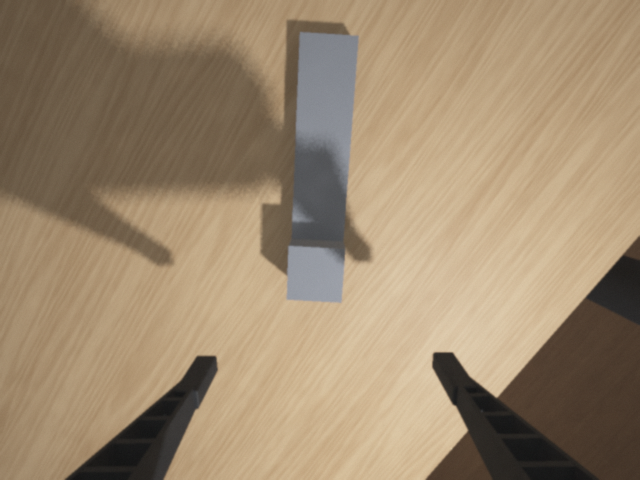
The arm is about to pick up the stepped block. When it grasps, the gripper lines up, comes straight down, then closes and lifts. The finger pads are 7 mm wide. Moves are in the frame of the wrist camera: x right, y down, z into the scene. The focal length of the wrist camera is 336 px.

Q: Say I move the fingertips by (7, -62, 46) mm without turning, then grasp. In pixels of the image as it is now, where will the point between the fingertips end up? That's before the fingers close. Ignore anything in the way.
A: (334, 239)

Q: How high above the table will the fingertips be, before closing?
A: 11 mm

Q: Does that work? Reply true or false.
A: true

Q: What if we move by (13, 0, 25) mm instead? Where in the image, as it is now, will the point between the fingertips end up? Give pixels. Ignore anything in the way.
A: (346, 346)

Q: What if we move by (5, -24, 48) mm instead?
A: (330, 298)

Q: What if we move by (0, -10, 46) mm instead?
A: (323, 320)
